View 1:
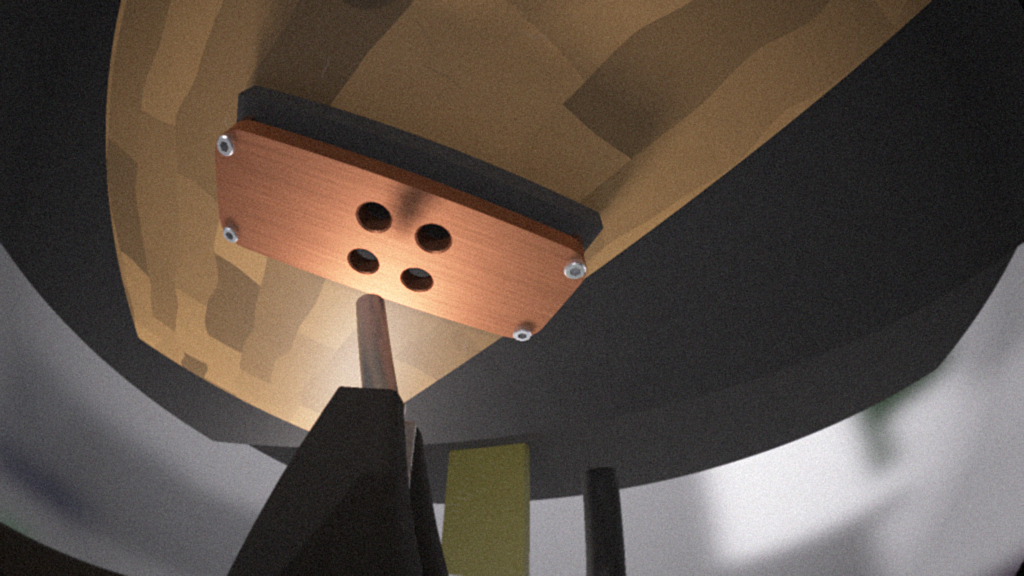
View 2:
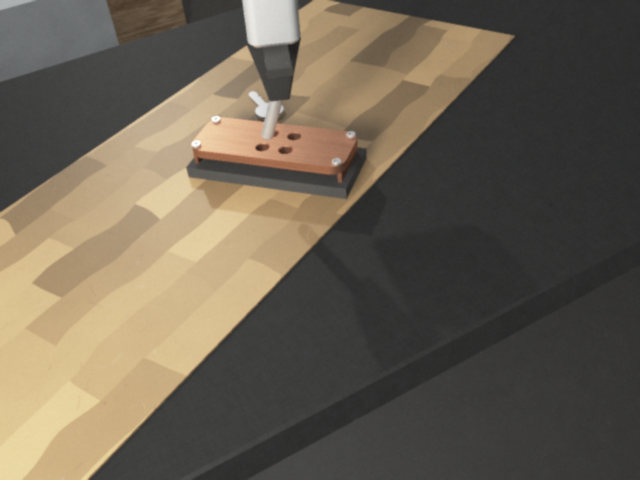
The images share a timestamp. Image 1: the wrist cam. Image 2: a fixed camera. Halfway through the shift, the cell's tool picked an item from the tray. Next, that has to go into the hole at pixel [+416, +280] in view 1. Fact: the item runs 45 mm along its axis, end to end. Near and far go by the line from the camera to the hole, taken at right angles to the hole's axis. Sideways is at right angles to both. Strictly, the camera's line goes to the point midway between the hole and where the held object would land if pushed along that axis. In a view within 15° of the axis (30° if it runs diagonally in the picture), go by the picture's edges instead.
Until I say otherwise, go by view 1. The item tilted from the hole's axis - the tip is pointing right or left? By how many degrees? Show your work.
Tip at (370,301)
20 mm back along its center line: (375,355)
If it were straight, that would be at (351,356)
The difference has a component of 23.2 px right
At about 3.72 px/mm, that's 23.2 / 3.72 = 6.2 mm
Its back end leans asin(6.2 / 20) = 18° that way, so its tip points left
Final answer: 18 degrees left
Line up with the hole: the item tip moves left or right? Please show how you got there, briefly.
Tip at (370,301), hole at (416,280)
Gap along the axis ≈ 11.4 mm
Pushed straight in, it lands at (379,275)
Its miss has a component of 36.5 px left
Scale that way ≈ 3.1 px/mm
Offset = 36.5 / 3.1 = 11.8 mm
Final answer: right
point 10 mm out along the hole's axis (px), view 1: (410,303)
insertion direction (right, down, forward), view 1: [0.02, -0.70, 0.71]
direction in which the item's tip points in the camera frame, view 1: [-0.32, -0.67, 0.66]
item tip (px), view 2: (266,137)
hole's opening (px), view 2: (285,149)
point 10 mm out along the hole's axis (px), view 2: (283,138)
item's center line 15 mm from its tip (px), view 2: (271,119)
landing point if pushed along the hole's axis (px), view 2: (268,150)
